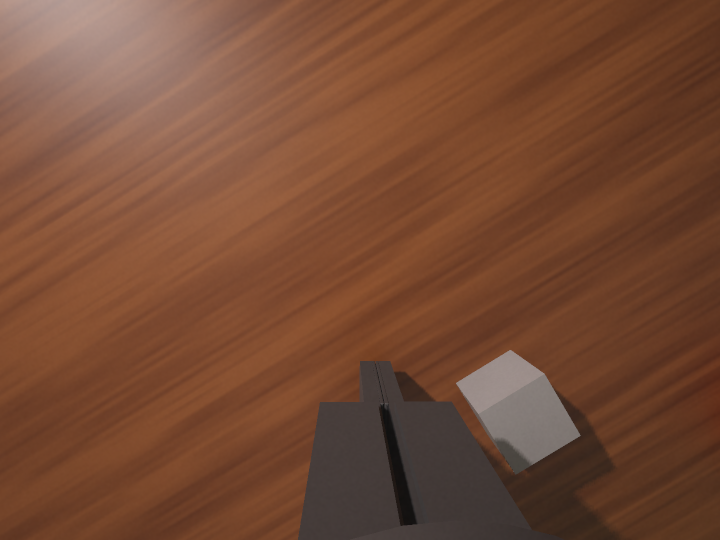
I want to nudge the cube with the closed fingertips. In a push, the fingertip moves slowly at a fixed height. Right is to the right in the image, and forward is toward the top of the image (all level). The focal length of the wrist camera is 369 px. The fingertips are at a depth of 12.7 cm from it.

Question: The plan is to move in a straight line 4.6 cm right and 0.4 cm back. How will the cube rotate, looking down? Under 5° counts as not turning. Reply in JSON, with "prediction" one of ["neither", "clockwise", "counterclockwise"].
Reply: {"prediction": "clockwise"}
